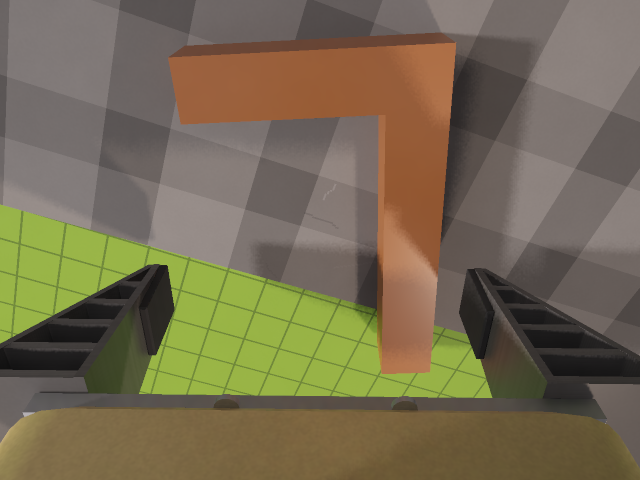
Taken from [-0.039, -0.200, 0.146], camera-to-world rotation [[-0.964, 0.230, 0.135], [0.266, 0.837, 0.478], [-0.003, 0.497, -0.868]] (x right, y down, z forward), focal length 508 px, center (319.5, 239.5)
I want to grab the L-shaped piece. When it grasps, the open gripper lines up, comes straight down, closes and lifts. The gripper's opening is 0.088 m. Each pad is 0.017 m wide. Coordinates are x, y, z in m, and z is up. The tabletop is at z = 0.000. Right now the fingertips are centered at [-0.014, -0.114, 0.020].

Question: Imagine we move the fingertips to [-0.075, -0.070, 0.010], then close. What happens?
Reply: A finger hits the L-shaped piece on the way in.
